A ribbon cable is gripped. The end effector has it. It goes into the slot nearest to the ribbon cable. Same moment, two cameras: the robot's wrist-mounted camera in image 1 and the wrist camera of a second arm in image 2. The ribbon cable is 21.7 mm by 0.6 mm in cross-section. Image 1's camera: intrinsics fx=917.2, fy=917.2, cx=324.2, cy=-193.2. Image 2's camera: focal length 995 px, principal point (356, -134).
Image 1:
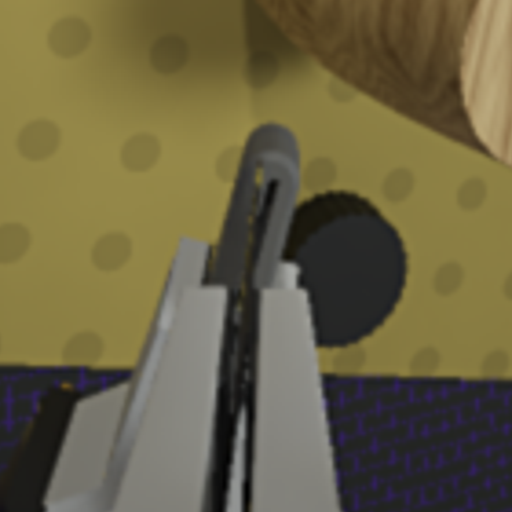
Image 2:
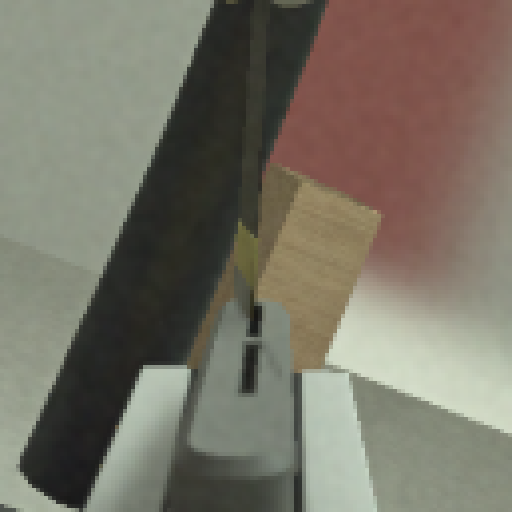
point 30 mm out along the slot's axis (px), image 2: (268, 90)
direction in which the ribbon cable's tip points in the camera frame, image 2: [-0.04, 0.97, -0.24]

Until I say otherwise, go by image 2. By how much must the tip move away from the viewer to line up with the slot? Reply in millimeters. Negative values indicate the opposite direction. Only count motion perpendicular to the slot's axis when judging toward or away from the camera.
-3.9

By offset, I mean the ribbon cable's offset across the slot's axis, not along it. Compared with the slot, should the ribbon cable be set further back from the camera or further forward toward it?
Further forward
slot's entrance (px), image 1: (256, 244)
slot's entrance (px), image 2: (254, 318)

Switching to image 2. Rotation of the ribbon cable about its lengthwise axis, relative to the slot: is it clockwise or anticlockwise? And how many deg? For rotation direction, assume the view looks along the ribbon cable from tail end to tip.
8 degrees anticlockwise

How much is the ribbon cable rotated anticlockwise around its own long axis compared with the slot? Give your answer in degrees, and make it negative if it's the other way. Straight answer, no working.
8
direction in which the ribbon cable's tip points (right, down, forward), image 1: [-0.05, 0.01, 1.00]
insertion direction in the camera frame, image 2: [-0.04, 0.97, -0.24]
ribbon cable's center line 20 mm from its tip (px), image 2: (252, 155)
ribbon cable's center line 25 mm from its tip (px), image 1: (246, 299)
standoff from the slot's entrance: 0.9 mm

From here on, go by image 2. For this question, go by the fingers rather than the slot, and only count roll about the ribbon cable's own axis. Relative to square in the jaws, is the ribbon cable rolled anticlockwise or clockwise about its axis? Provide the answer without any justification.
clockwise
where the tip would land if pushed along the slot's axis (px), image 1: (251, 220)
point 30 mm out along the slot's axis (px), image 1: (250, 345)

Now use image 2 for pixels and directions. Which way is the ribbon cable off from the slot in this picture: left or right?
left

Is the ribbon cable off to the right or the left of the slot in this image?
The left
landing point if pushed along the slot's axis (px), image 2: (242, 312)
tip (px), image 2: (242, 305)
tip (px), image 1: (251, 222)

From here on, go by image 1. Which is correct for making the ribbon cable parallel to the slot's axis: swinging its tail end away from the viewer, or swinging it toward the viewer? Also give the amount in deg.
0 degrees
